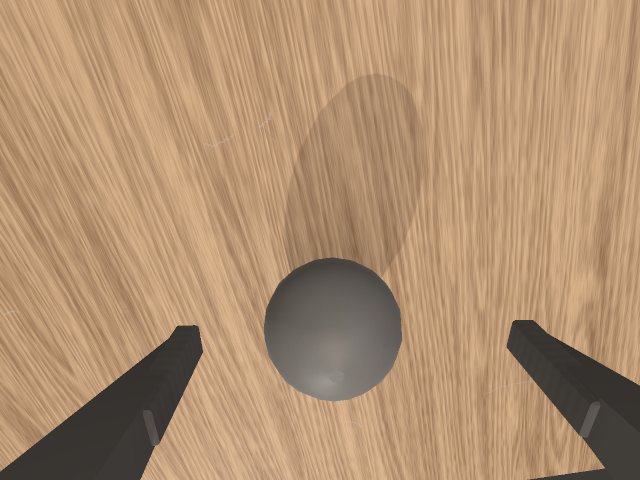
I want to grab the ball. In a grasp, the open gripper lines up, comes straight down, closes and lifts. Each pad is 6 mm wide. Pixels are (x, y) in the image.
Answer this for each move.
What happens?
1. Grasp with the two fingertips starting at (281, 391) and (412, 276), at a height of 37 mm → It's held firmly, and lifts cleanly.
